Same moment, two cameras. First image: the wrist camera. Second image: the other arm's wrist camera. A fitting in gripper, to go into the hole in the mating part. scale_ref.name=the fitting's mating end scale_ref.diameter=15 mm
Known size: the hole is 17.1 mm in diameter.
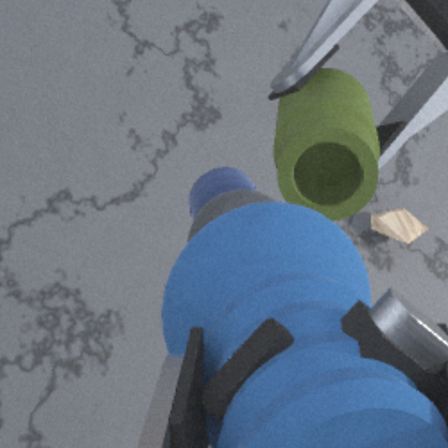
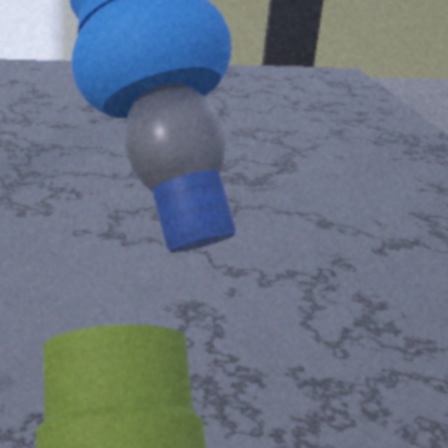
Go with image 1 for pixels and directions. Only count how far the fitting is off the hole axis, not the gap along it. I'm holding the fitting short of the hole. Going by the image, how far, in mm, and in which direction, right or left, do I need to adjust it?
24 mm, right

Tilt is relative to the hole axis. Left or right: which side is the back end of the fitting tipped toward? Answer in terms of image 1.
Right

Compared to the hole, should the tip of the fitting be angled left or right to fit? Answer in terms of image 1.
Right.

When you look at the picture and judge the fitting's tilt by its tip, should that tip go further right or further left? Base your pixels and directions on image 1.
The tip should go further right.

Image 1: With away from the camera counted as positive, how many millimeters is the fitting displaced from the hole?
-3 mm

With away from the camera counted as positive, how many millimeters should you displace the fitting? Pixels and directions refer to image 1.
3 mm

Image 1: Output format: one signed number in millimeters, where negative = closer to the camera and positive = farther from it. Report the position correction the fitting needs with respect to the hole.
3

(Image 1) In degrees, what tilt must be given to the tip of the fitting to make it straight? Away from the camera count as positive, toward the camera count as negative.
-2°

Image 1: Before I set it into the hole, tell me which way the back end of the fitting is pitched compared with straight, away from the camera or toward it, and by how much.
Toward the camera by 2°

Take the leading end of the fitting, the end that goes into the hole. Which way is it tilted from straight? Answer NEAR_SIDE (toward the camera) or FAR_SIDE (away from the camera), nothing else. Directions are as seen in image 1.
FAR_SIDE
